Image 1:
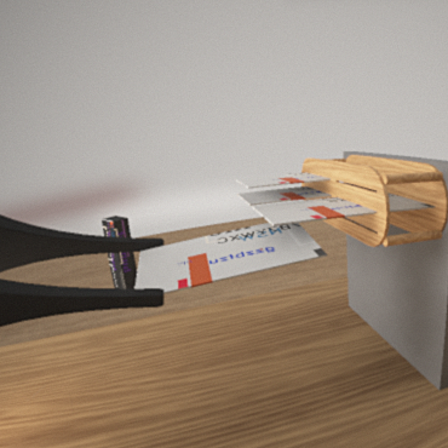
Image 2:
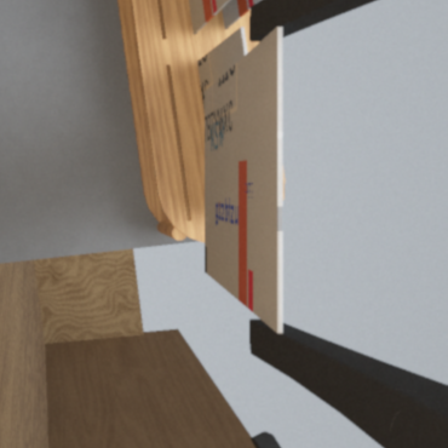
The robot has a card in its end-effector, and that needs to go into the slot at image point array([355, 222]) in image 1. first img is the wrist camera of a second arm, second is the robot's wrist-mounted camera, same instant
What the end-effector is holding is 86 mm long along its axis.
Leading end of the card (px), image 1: (308, 234)
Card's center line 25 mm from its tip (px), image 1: (259, 245)
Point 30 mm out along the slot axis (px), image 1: (303, 229)
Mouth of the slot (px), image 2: (178, 142)
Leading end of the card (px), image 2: (206, 181)
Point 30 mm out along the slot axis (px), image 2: (198, 136)
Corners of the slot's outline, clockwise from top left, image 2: (166, 67), (170, 67), (191, 217), (187, 218)
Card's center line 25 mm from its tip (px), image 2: (220, 181)
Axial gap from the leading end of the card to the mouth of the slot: 31 mm
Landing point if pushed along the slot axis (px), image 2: (184, 181)
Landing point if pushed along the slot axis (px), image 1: (366, 227)
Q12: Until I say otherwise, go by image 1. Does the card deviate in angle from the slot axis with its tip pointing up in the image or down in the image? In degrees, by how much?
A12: 4° up
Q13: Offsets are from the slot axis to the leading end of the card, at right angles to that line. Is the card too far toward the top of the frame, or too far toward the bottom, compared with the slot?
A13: Too far toward the bottom
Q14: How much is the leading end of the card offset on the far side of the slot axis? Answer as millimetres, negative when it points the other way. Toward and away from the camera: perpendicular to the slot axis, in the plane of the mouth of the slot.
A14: -13
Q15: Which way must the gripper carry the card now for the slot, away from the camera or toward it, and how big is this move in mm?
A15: Away from the camera, 13 mm.
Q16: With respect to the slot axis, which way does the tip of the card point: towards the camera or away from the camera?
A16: Towards
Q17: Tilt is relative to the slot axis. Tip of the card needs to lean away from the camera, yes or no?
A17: Yes
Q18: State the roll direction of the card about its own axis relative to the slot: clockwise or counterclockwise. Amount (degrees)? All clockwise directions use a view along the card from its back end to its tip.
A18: 7° clockwise
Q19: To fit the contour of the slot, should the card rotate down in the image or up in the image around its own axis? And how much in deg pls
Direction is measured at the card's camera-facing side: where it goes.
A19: 7° up
